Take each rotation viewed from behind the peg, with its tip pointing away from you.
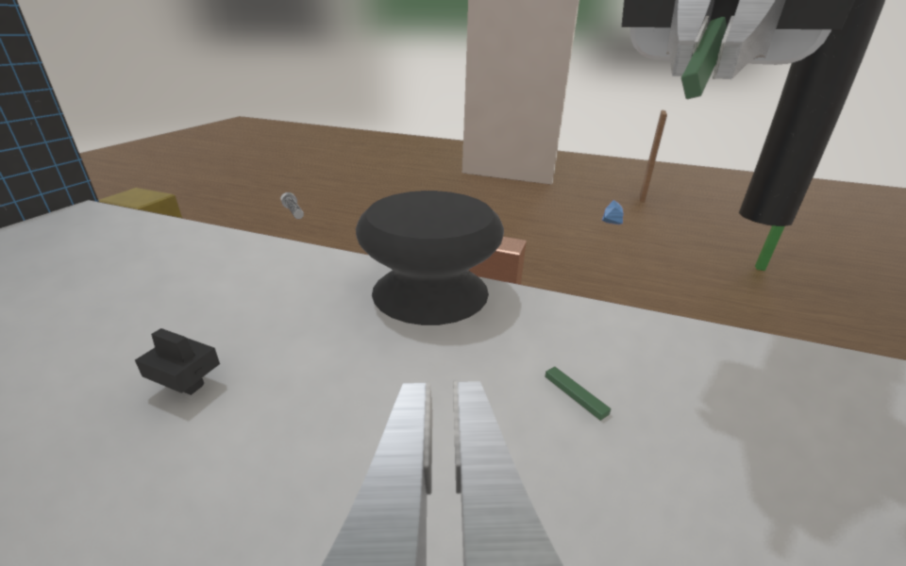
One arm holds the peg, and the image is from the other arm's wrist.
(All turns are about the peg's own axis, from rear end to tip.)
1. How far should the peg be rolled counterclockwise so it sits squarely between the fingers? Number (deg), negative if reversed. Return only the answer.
22
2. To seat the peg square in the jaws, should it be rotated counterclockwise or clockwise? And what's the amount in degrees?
22° counterclockwise
